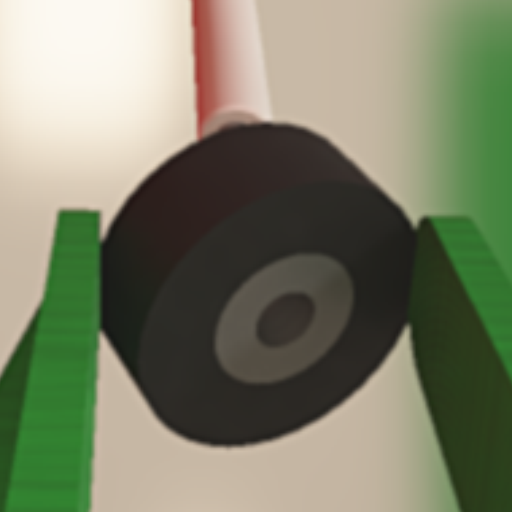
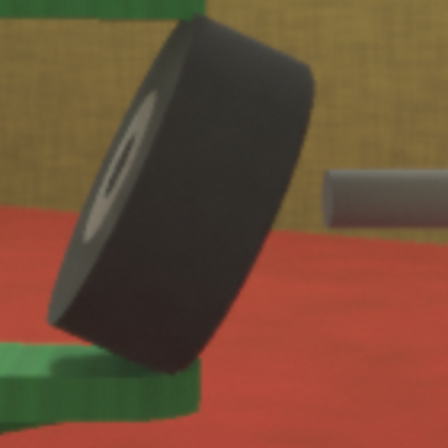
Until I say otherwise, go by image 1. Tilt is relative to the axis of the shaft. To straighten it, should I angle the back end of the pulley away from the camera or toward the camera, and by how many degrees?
Toward the camera, 4 degrees

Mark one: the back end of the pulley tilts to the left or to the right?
right

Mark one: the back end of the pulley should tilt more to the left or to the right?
left

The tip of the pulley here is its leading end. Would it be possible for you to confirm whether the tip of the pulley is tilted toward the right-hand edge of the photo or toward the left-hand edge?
It is tilted toward the left-hand edge.

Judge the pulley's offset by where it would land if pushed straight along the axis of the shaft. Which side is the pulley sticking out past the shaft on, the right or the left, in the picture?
left

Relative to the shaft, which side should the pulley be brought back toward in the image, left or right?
Right

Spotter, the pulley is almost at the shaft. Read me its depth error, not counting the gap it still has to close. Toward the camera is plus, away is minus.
+2 mm
